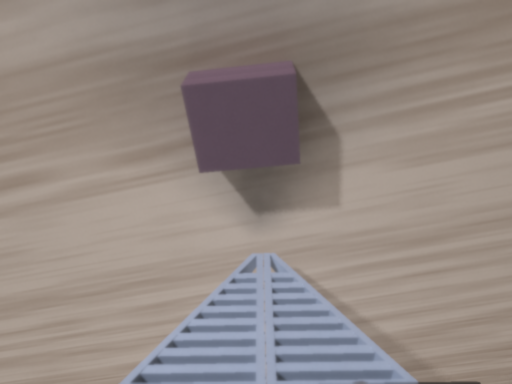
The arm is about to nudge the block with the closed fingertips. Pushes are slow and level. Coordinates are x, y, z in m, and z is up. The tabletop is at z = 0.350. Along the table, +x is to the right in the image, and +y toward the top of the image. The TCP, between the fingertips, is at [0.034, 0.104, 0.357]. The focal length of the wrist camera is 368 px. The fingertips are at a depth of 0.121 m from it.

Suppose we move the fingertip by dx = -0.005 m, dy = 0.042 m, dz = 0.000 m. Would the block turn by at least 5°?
No.

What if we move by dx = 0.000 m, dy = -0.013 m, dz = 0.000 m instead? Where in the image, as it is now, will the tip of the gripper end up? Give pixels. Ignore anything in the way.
[262, 286]

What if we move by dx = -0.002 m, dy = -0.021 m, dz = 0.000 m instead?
[257, 301]
